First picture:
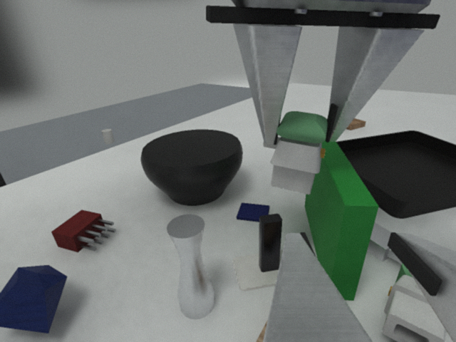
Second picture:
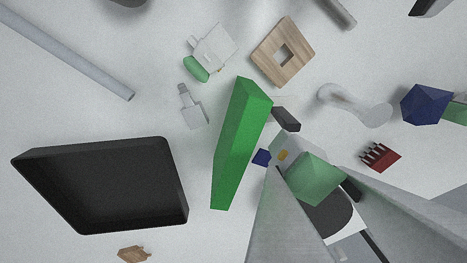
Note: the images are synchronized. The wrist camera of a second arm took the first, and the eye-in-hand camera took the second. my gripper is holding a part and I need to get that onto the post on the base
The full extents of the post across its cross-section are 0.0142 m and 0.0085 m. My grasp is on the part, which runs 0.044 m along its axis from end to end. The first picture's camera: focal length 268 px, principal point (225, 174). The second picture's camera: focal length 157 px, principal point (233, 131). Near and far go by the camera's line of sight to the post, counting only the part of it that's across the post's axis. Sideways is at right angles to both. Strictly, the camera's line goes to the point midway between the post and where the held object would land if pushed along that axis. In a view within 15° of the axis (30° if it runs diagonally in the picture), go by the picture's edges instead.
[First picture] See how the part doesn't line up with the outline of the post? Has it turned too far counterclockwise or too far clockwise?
clockwise
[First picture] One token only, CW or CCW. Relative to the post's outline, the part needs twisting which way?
CCW
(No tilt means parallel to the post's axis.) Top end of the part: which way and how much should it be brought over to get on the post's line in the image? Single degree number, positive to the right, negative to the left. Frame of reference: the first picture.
-6°
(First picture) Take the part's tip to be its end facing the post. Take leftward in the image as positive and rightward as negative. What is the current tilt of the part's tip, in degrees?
6°
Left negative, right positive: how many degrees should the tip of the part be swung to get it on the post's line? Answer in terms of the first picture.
6°
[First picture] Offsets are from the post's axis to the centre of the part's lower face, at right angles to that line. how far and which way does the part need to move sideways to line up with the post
12.3 mm left
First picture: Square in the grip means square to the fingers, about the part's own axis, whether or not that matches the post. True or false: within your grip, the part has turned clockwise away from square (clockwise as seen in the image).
True
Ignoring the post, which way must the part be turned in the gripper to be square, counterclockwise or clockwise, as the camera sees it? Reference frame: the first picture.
It must be turned counterclockwise in the gripper.
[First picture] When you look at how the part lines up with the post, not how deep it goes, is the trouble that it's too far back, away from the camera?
Yes
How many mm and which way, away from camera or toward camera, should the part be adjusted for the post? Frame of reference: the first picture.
6.5 mm toward the camera.
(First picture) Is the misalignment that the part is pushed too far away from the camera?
Yes
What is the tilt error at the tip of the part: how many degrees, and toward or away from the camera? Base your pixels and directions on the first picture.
3° away from the camera
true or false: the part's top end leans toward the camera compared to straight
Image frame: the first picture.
true
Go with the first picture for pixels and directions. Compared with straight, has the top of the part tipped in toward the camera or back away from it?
It has tipped 3 degrees in toward the camera.
